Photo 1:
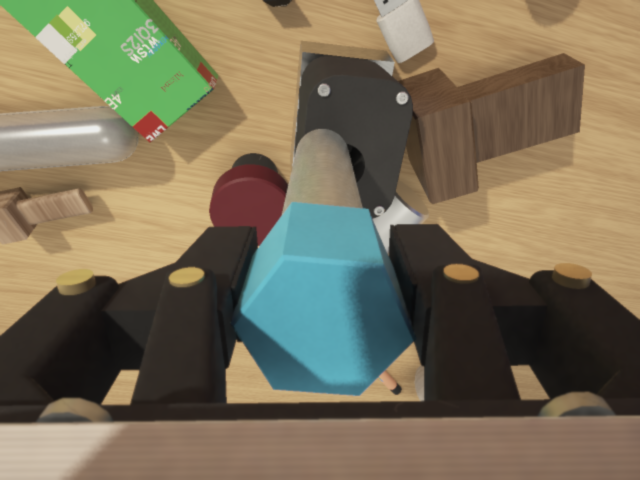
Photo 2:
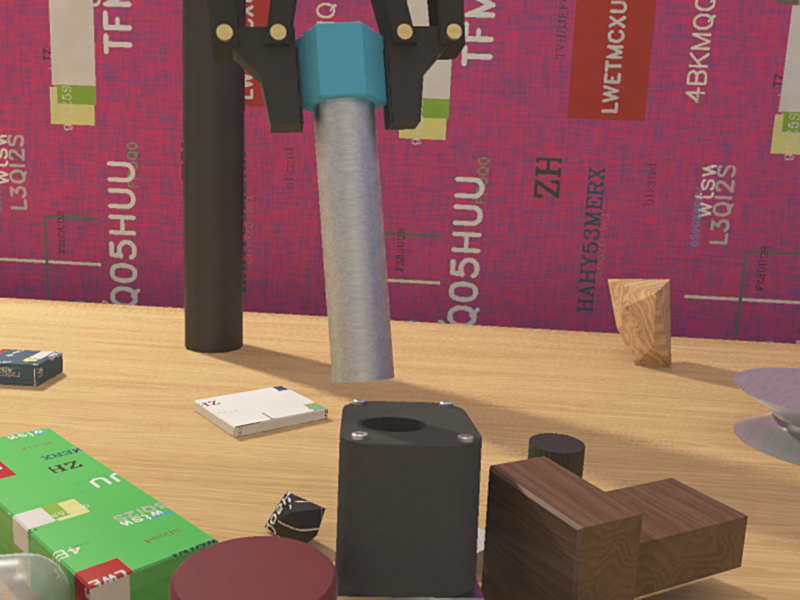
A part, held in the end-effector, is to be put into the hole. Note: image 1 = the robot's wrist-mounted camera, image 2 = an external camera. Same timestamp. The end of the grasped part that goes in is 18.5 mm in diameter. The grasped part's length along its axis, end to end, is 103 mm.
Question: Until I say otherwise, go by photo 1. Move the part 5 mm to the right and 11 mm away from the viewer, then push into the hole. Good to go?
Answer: No. Swing the part's rear end 3 degrees to the right and 8 degrees away from the viewer, pivoting on its tip. Then make that move, and slide it straight in.
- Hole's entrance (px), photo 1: (340, 167)
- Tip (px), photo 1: (322, 155)
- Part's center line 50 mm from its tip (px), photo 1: (322, 204)
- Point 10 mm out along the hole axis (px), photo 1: (344, 177)
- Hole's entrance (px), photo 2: (394, 424)
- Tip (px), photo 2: (363, 379)
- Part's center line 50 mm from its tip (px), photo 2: (351, 211)
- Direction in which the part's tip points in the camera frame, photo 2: [0.07, 1.00, -0.03]
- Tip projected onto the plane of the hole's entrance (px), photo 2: (362, 417)
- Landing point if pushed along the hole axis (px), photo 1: (319, 145)
